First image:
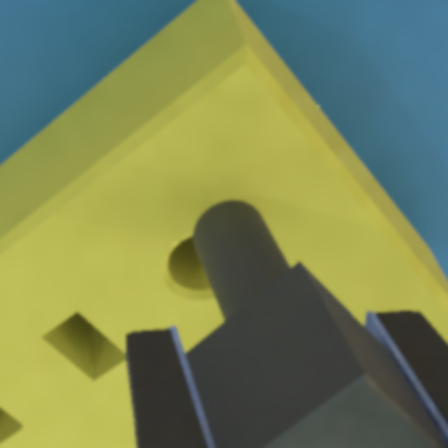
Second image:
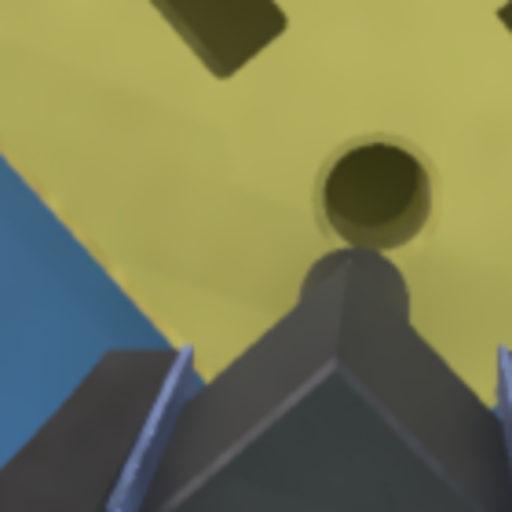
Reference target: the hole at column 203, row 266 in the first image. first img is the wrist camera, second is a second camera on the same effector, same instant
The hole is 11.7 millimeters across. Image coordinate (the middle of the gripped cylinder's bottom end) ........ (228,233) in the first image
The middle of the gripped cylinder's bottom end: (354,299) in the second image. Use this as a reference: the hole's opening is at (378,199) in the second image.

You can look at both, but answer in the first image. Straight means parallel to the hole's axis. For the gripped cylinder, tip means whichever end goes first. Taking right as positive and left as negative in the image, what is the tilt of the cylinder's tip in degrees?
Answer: -5°
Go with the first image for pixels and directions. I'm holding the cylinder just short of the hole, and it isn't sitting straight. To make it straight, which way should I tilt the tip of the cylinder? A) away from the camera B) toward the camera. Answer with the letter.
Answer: B
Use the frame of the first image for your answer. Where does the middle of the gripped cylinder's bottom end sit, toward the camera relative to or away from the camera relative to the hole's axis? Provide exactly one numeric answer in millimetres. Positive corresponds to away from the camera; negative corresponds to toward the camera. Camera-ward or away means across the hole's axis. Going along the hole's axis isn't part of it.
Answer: -8.8
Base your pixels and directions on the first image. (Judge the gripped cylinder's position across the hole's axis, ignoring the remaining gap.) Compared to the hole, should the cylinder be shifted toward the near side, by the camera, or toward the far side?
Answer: Toward the far side, 8.8 mm.
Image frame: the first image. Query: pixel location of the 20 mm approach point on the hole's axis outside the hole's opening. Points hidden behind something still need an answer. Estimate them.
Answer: (220,342)
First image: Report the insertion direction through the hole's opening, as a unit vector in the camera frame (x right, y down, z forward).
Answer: [-0.01, -0.64, 0.77]
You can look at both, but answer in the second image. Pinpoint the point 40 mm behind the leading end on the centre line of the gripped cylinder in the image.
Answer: (338,451)
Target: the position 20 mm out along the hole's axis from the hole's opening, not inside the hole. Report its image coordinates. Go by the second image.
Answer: (389,225)
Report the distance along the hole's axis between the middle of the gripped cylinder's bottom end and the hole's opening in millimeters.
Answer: 5.1 mm
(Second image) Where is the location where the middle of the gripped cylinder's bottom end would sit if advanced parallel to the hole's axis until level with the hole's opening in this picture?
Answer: (352,290)
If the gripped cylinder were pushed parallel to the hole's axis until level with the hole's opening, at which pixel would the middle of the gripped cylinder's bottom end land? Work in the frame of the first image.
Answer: (223,215)
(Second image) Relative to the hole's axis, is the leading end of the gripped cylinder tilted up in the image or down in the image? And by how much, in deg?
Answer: up, 5 deg
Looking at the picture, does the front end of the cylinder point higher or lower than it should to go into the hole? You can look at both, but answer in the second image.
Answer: higher
